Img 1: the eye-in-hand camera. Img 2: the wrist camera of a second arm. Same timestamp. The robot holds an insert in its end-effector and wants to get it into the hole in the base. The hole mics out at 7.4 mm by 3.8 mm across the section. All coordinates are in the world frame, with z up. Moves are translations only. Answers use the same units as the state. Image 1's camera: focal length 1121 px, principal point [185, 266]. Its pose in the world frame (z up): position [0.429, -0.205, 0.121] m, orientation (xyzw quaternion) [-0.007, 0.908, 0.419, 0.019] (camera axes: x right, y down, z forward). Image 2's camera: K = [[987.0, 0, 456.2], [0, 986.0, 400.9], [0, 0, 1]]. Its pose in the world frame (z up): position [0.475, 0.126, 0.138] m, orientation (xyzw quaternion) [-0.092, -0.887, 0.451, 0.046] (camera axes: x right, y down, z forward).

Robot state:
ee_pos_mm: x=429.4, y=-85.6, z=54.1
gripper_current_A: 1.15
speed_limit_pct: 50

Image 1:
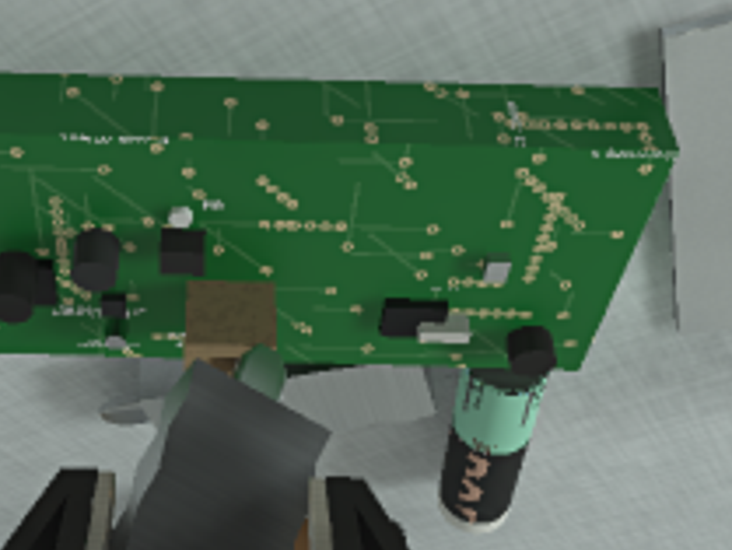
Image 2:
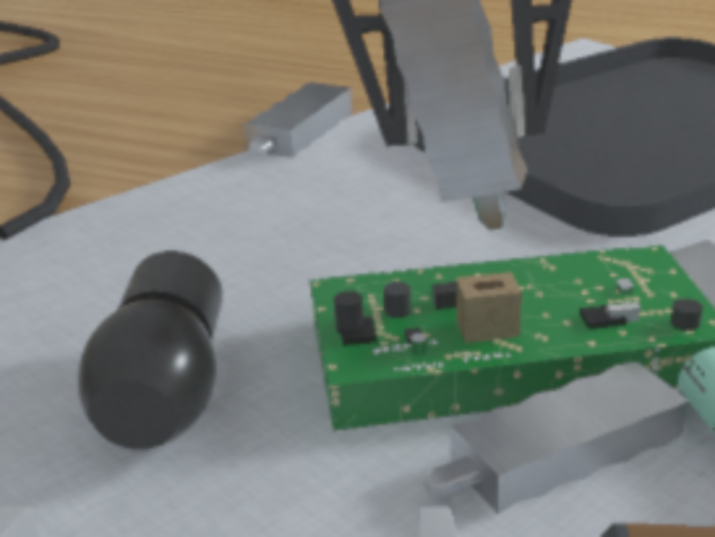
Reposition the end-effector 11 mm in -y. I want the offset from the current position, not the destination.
x=0.0, y=-11.0, z=0.0
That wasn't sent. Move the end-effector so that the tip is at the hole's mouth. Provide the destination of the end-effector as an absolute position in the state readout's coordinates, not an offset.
x=434.3, y=-71.8, z=46.7
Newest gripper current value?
1.15 A
